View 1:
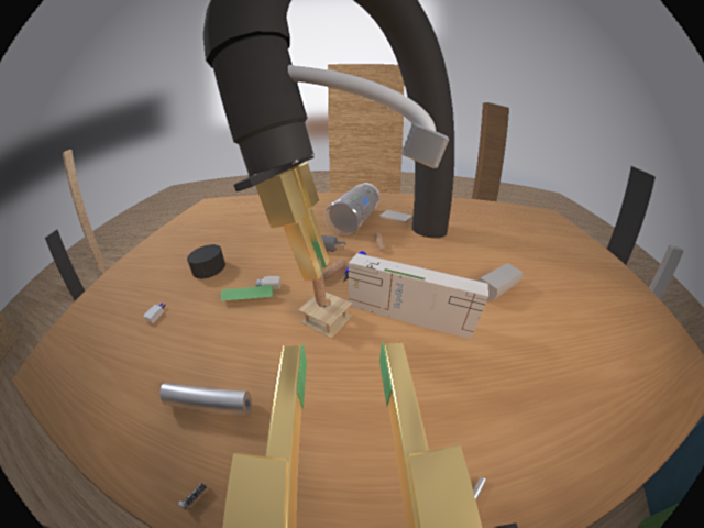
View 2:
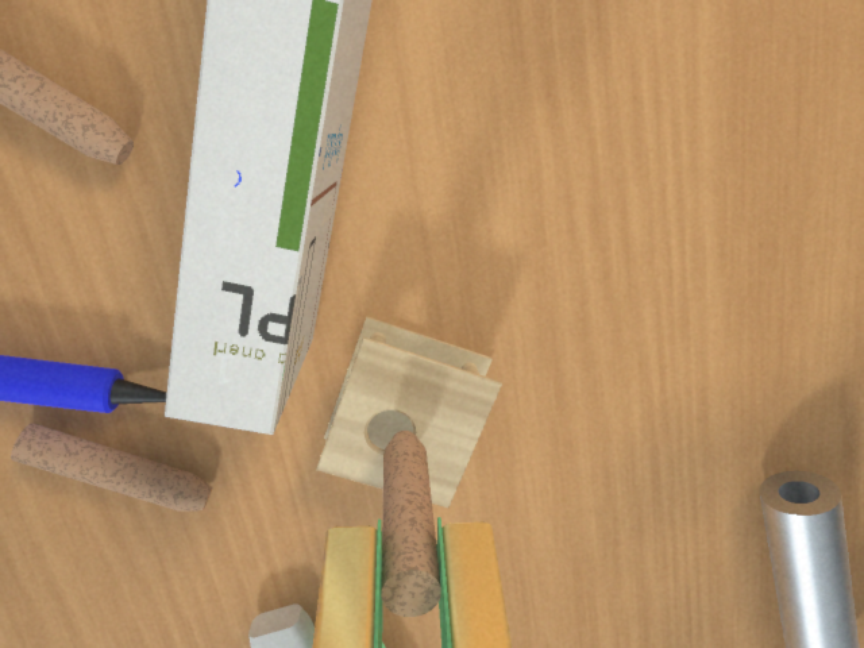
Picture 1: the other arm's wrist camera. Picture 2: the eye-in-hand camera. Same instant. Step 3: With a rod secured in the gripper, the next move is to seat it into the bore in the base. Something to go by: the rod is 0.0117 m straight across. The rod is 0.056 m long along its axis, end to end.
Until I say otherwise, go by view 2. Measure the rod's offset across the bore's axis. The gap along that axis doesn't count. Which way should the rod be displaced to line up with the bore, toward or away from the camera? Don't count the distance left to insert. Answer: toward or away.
toward
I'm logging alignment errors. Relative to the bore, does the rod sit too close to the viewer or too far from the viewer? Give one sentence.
It sits too far from the viewer.
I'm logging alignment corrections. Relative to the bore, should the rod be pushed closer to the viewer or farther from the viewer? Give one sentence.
It should be pushed closer to the viewer.
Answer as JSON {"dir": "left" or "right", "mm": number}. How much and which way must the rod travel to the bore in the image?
{"dir": "left", "mm": 4.0}
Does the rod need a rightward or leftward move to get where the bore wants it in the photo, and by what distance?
Leftward, 4.0 mm
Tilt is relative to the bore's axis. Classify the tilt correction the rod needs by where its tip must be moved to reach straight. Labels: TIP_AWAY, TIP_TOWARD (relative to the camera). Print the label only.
TIP_AWAY
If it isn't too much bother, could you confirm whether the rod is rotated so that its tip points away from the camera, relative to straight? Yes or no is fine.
No
